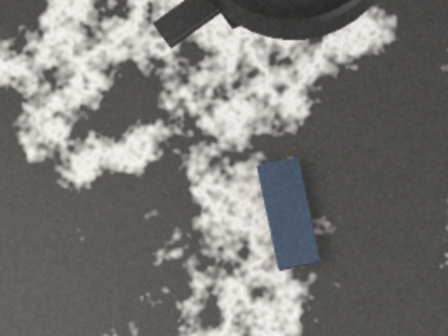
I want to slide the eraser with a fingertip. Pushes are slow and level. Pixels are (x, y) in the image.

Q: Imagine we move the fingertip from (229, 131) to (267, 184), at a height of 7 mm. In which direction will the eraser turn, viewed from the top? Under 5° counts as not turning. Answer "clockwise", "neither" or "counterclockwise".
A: neither
